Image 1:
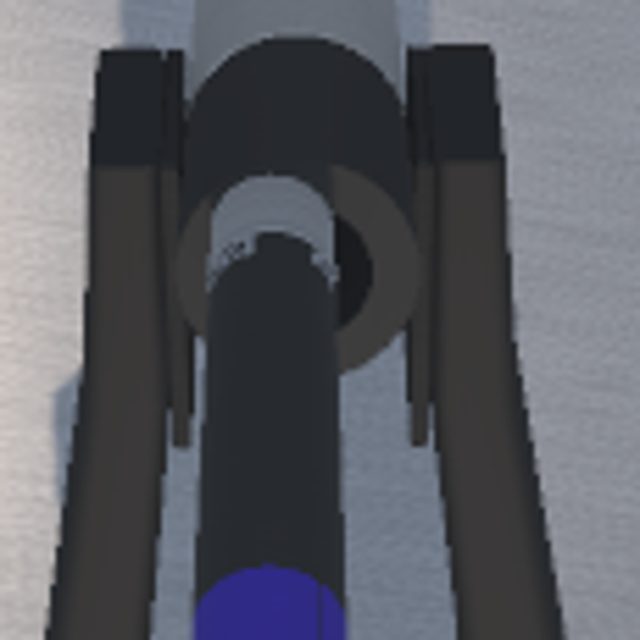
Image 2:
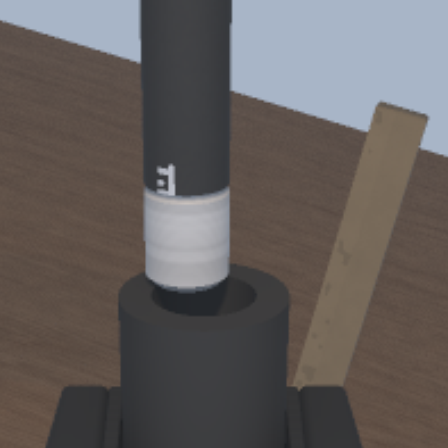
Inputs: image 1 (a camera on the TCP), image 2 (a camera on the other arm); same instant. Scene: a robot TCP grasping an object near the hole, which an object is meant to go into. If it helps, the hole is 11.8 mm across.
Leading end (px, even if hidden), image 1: (272, 227)
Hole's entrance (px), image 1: (297, 273)
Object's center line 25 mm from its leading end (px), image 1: (271, 369)
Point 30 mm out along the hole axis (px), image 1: (299, 452)
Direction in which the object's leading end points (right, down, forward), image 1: [-0.01, -0.56, 0.83]
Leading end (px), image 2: (187, 278)
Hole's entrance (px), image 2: (203, 294)
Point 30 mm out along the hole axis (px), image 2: (203, 23)
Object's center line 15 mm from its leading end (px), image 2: (186, 153)
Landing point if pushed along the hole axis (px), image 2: (187, 280)
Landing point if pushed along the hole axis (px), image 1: (272, 226)

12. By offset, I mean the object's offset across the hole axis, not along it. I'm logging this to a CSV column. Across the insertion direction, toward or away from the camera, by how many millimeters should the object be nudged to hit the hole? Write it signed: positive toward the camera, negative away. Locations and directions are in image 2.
4

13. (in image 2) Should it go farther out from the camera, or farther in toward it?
Farther in toward the camera, 4 mm.

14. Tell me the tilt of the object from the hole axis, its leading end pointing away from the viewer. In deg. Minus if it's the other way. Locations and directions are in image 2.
0

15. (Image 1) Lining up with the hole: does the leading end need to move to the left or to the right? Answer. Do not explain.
Right

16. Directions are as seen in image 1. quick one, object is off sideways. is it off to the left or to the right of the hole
to the left
